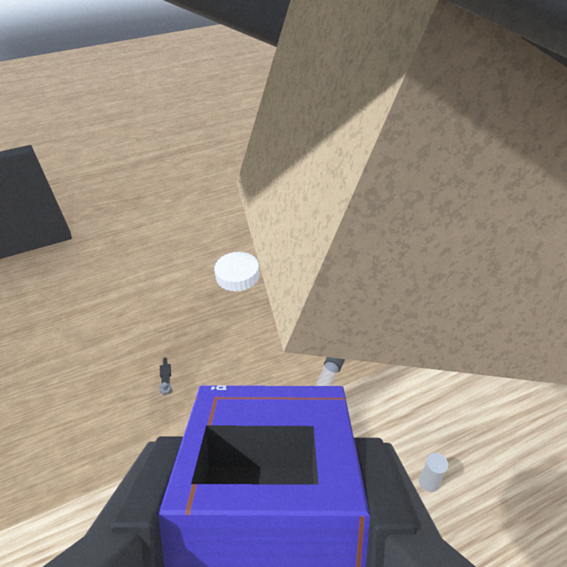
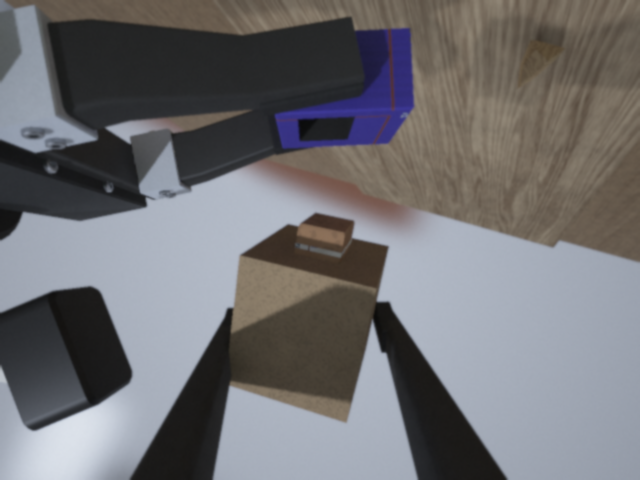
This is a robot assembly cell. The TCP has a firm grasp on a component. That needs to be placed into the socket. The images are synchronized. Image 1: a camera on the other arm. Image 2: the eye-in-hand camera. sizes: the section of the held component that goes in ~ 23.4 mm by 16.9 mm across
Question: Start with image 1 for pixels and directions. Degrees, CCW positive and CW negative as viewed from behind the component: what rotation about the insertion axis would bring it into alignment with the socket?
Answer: -14°
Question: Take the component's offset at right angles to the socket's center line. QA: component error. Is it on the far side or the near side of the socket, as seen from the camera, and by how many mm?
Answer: Far side, 3 mm
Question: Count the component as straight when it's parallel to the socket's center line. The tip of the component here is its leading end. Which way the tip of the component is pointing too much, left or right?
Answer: It points too much to the left.
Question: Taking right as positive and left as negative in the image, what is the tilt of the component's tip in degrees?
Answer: -19°
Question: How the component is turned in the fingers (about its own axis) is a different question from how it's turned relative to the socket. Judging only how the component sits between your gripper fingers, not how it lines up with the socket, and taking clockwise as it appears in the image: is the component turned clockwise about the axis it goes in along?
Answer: No
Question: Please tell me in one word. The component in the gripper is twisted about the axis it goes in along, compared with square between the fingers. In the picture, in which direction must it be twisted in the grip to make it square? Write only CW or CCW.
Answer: CW
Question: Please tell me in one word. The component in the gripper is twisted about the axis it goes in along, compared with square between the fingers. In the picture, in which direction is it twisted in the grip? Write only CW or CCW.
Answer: CCW
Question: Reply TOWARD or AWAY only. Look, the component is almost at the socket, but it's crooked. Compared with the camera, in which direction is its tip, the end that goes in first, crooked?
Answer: AWAY
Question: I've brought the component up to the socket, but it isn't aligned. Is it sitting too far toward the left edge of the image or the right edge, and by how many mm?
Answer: The right edge, 22 mm
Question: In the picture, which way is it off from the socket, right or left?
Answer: right
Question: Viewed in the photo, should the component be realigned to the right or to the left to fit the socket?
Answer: Left
